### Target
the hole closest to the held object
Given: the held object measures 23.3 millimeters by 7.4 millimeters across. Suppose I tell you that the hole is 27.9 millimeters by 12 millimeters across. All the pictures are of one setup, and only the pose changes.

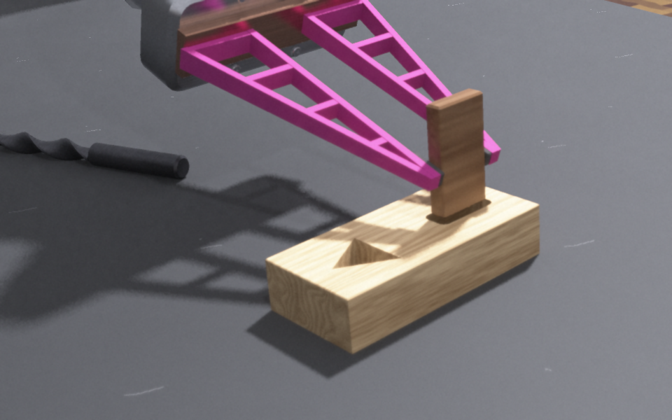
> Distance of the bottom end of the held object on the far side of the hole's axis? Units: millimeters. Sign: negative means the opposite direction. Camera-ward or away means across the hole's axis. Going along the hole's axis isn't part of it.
0.0

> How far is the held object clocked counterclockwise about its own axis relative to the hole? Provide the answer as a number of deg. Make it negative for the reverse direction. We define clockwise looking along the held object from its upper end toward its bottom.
0

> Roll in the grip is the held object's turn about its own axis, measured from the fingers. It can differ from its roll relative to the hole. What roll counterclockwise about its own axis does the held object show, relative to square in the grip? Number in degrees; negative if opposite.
0

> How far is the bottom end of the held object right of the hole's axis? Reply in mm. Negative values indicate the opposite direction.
0.0

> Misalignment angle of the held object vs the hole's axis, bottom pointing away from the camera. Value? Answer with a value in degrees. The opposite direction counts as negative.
0
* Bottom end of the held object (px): (458, 207)
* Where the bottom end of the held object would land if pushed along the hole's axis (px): (458, 209)

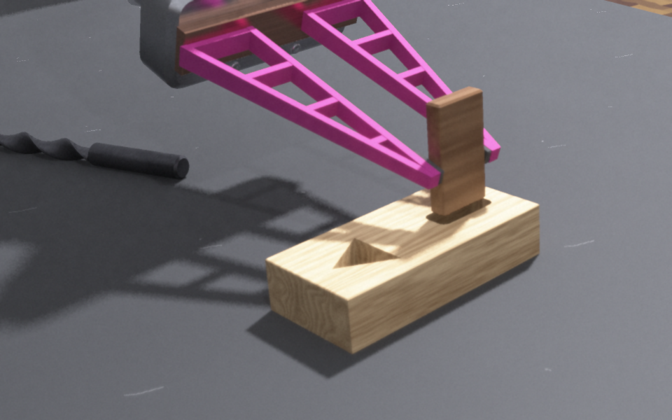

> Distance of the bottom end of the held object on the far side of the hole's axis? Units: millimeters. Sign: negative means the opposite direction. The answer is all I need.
0.0

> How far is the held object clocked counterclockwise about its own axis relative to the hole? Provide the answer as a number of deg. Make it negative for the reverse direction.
0

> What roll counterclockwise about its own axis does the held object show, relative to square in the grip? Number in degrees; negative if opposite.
0

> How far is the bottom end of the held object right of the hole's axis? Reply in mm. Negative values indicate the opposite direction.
0.0

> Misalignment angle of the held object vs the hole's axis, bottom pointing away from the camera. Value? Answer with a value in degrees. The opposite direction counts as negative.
0
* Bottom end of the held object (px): (458, 205)
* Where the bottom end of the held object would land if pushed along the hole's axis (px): (458, 209)

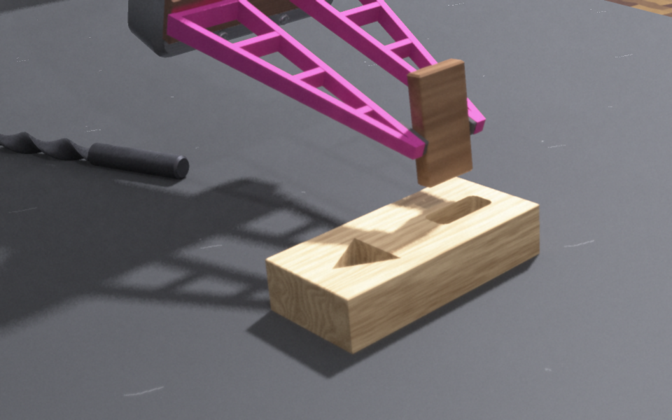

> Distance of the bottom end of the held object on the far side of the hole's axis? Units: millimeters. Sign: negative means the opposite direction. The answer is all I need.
+5.8

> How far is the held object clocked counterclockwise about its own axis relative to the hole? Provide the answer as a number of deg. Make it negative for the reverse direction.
-1

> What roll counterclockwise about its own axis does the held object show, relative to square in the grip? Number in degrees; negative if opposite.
-2

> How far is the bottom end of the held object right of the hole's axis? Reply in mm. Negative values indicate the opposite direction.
-4.5

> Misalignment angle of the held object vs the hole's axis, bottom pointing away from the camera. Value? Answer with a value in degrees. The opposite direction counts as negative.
-2
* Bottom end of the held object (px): (445, 177)
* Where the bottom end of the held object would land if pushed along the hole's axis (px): (446, 203)

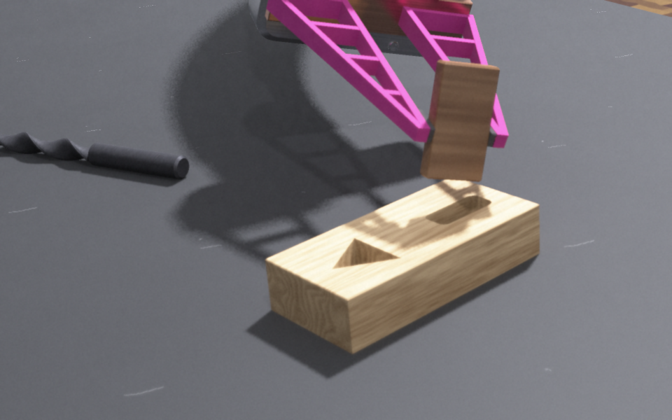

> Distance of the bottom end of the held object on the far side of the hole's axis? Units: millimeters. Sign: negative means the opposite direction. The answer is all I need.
+3.3

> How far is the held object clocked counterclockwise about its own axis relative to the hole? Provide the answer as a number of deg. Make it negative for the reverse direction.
-22

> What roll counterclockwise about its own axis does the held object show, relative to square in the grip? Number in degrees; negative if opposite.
0

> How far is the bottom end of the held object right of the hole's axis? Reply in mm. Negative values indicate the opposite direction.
-2.7

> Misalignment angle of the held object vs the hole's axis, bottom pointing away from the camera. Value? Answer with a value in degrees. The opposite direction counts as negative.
-12
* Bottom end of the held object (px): (450, 178)
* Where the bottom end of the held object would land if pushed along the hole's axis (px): (451, 206)

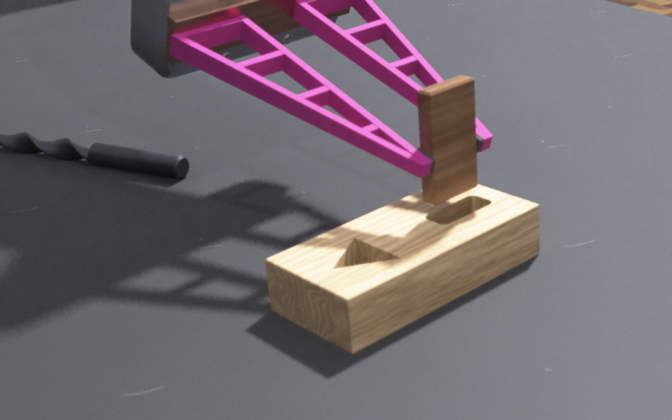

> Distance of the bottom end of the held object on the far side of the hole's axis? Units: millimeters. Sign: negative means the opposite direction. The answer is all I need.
-0.8

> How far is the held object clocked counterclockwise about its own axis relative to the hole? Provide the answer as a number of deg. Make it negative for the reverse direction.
0

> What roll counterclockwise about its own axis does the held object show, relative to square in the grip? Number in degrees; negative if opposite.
0

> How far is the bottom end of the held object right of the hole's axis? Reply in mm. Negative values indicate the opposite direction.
-2.9

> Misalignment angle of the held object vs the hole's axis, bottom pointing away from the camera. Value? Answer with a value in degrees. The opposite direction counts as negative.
0
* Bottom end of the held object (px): (450, 194)
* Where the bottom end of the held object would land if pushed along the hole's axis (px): (451, 210)

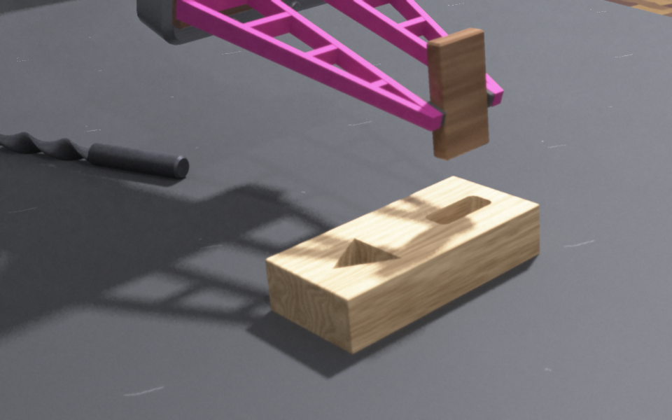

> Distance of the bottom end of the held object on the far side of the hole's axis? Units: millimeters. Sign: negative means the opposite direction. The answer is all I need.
+1.2

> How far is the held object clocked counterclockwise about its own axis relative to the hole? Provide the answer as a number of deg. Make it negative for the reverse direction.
0

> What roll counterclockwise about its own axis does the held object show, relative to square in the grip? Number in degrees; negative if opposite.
0

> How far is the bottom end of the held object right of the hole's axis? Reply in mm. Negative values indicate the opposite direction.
+2.0

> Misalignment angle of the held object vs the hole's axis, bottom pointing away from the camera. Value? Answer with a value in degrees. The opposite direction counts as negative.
-1
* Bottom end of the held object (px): (461, 150)
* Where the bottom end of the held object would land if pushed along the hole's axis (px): (464, 208)

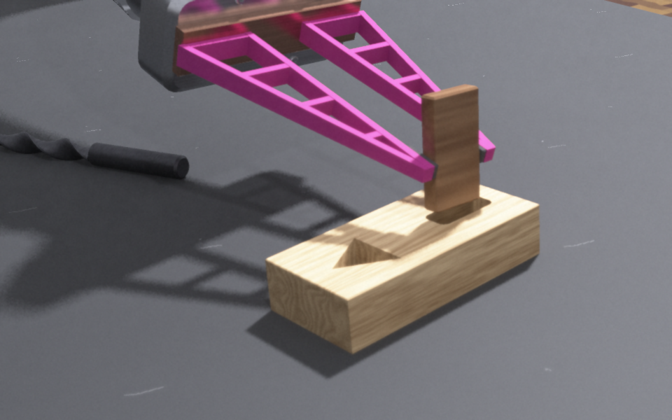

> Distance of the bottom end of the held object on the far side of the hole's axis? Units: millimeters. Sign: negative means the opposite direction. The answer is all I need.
-2.8

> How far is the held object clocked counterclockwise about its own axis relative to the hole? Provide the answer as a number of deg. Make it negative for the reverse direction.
-1

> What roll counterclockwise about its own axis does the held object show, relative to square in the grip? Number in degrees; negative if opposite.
-1

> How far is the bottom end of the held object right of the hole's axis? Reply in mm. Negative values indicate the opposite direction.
-2.3

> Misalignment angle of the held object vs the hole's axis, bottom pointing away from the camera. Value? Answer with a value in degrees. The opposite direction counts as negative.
-5
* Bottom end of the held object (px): (452, 204)
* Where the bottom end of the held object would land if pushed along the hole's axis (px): (452, 212)

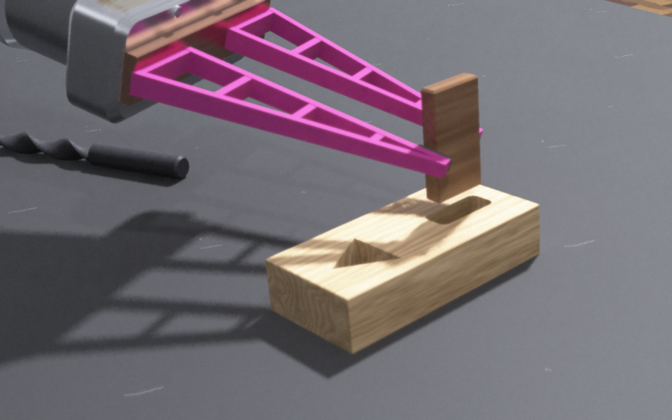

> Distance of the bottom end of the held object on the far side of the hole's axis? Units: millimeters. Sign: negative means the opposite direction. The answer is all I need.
-0.3

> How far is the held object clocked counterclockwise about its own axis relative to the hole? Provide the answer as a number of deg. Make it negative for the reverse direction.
0

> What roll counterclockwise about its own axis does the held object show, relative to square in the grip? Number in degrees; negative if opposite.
-22

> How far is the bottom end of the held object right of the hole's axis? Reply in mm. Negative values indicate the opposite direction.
-1.5

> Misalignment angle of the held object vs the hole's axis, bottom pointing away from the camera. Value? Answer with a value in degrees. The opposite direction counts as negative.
0
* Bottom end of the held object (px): (454, 192)
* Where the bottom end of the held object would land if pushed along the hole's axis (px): (454, 210)
